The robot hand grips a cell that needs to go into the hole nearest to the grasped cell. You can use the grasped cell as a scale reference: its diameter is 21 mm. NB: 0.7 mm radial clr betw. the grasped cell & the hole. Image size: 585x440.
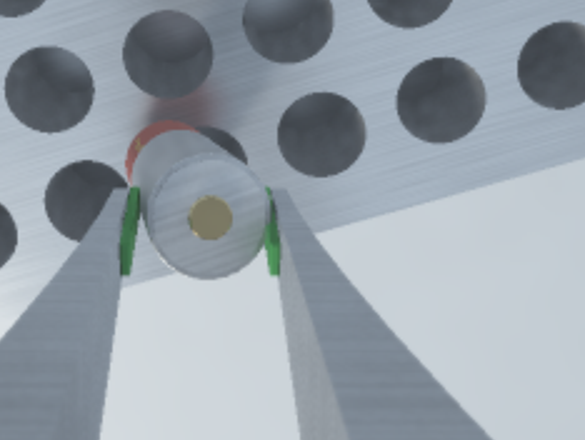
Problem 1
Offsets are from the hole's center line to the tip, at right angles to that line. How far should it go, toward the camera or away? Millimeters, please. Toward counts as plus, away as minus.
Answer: -3.0 mm
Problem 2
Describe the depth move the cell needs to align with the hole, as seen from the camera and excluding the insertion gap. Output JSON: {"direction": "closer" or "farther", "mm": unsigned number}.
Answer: {"direction": "farther", "mm": 3.0}
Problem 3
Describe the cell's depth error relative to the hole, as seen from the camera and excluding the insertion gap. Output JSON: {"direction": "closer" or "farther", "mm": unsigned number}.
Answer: {"direction": "closer", "mm": 3.0}
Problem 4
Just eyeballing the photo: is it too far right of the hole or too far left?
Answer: It's too far left.
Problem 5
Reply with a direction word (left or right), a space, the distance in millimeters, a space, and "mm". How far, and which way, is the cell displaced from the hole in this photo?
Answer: left 9.0 mm
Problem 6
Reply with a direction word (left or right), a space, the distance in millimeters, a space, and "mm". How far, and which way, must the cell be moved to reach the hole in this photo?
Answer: right 9.0 mm
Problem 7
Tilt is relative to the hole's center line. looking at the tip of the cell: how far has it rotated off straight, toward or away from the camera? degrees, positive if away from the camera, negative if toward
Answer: +12.8°
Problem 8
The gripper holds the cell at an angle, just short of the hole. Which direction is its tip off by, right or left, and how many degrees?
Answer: Left, 7.2 degrees
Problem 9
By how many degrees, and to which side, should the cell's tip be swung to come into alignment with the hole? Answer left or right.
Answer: 7.2 degrees, right
